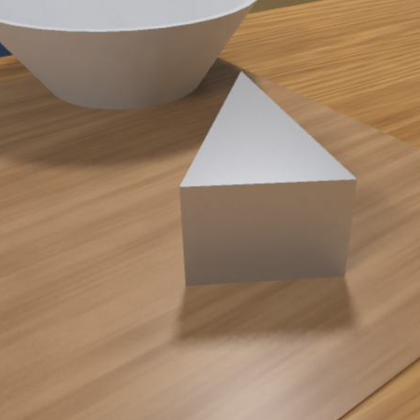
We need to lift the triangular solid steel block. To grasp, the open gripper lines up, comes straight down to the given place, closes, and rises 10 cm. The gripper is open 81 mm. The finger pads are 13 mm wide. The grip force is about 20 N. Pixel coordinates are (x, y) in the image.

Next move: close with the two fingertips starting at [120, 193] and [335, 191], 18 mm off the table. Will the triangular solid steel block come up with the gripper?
Yes
